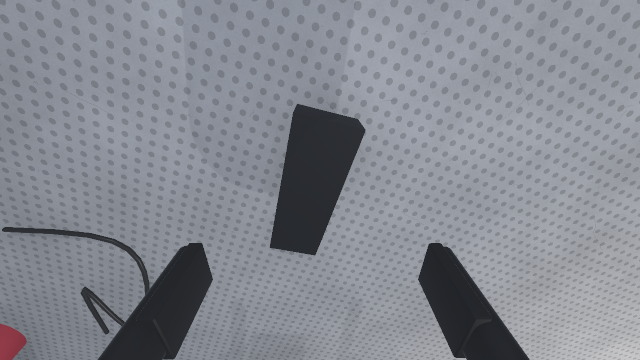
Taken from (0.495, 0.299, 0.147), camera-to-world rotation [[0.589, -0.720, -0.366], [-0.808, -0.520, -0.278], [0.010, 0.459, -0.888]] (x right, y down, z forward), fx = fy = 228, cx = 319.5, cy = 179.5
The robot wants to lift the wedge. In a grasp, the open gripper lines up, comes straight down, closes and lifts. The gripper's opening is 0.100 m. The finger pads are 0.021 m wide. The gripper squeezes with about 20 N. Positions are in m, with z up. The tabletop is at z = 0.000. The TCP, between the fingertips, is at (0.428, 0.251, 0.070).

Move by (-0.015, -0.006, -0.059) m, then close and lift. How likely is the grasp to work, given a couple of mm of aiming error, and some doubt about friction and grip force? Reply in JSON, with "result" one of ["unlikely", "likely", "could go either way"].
{"result": "unlikely"}
